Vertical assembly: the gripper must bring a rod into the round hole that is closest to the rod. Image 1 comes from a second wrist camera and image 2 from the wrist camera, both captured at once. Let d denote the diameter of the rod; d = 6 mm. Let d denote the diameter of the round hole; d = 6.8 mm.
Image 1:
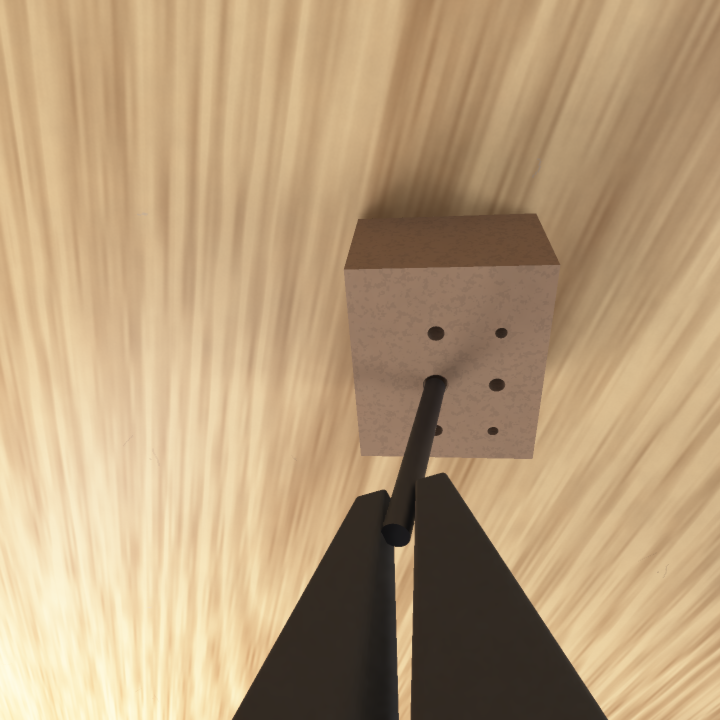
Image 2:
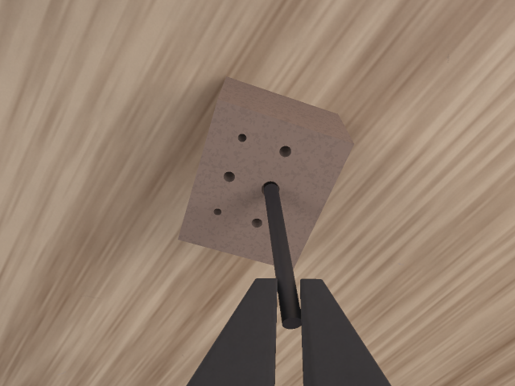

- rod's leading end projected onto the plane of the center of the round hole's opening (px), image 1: [434, 385]
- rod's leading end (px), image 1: [434, 386]
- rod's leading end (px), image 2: [271, 189]
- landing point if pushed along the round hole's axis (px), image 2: [271, 188]
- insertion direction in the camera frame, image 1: [0.10, -0.56, 0.82]
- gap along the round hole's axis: 0.7 mm
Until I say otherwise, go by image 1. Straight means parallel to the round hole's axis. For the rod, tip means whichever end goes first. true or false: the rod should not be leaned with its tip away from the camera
true
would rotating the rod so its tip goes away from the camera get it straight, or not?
no
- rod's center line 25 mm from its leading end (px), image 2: [277, 232]
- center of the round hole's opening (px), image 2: [270, 189]
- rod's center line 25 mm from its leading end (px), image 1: [422, 433]
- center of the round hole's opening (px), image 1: [435, 384]
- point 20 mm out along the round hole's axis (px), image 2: [271, 215]
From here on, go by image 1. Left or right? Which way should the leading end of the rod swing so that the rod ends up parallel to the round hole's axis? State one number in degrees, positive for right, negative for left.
-8
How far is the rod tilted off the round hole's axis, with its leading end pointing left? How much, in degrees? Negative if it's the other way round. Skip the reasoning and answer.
-8
